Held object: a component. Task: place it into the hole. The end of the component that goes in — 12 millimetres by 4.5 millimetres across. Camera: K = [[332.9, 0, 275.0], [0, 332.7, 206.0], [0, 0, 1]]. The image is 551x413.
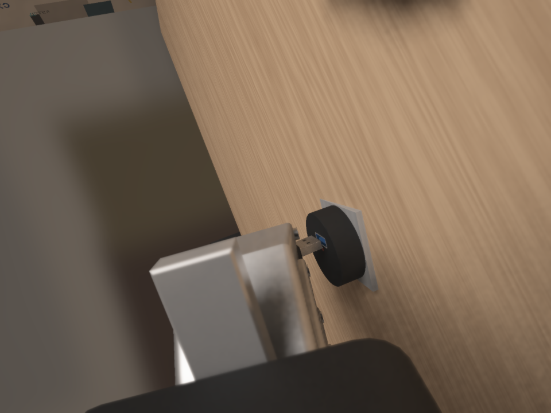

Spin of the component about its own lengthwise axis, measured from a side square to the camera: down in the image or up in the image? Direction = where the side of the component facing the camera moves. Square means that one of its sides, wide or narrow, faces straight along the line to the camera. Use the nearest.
Down

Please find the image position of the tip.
[317, 241]

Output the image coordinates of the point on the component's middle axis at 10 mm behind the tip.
[300, 248]

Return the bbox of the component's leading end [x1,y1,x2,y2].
[311, 235, 323, 248]

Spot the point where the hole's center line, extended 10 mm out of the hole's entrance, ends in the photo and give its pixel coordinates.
[303, 246]

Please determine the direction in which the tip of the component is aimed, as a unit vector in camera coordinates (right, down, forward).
[0.91, -0.33, 0.23]

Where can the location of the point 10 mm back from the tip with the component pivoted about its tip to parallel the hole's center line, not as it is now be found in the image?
[299, 248]

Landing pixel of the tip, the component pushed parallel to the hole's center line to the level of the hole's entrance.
[321, 240]

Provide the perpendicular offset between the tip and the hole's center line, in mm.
0.1 mm
